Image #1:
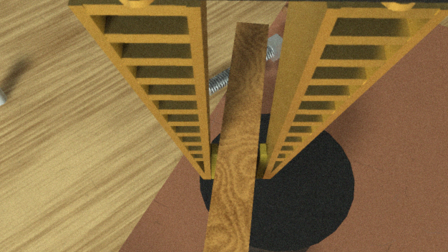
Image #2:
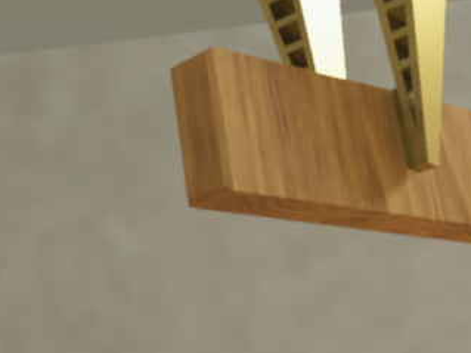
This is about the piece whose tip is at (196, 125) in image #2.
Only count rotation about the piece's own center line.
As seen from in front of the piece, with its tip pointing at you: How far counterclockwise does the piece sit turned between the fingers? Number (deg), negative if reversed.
-1
